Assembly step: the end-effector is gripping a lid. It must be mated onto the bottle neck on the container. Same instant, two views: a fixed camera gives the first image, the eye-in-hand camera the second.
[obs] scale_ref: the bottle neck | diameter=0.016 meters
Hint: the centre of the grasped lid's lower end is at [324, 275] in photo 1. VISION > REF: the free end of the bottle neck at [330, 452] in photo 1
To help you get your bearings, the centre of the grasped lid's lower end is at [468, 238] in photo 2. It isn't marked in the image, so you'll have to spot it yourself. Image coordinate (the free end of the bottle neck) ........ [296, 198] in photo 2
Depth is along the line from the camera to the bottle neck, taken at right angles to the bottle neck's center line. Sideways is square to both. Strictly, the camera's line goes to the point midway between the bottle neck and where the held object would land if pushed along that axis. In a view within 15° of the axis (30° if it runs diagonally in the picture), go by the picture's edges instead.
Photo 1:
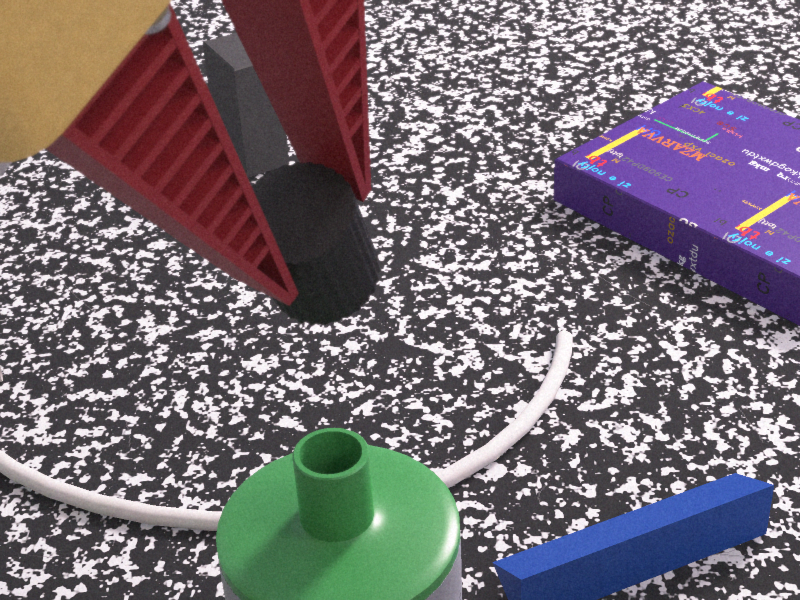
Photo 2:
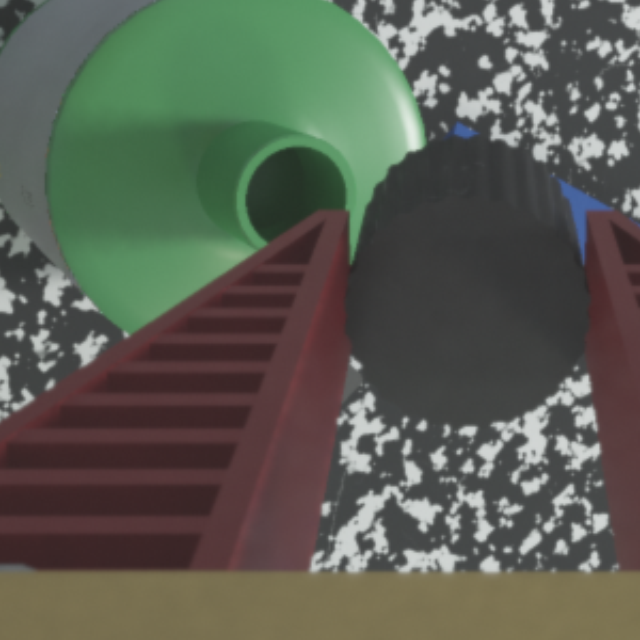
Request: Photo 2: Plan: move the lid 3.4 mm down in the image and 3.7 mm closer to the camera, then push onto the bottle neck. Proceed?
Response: No. Swing the lid's tail end 17° up in the image and 19° farther from the camera, pivoting on its leading end. Then make that move, and guide it straight on.
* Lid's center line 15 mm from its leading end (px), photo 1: [305, 234]
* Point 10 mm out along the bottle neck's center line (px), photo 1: [327, 415]
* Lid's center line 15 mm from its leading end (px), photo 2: [467, 287]
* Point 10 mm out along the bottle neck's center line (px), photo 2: [323, 210]
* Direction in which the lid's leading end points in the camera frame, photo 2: [0.00, -0.26, 0.97]
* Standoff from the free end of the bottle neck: 41.5 mm
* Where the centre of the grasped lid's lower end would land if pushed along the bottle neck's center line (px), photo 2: [333, 184]
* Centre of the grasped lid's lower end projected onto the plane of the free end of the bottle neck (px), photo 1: [339, 436]

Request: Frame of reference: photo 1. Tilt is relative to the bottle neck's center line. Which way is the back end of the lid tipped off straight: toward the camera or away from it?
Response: The back end is tipped toward the camera.

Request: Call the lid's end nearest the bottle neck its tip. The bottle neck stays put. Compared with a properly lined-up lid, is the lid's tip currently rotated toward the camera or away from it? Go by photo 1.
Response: The tip is rotated 23° away from the camera.

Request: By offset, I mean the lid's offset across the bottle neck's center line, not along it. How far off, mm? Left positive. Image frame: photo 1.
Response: -2.2 mm
